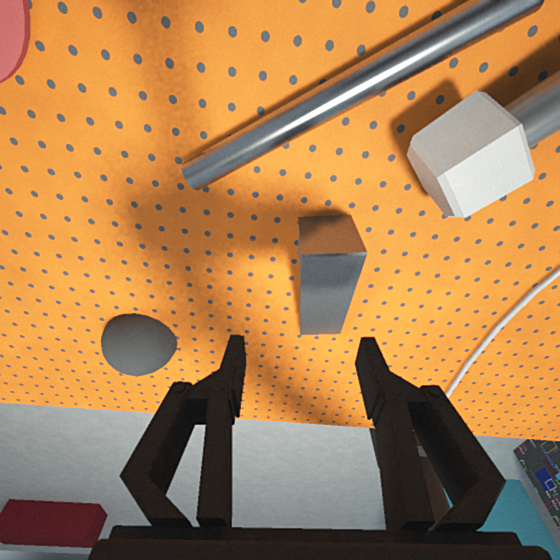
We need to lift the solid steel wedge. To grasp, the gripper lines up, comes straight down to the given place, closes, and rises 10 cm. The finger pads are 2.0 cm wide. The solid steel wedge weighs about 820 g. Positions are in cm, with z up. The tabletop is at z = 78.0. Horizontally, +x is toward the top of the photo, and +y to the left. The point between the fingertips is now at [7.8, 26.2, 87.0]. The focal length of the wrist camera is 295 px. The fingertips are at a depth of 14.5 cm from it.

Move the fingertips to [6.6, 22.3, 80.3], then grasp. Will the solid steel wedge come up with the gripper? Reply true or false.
false

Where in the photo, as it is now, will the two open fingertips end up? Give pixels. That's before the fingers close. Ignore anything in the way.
[312, 285] and [391, 286]

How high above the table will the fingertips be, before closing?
2.3 cm
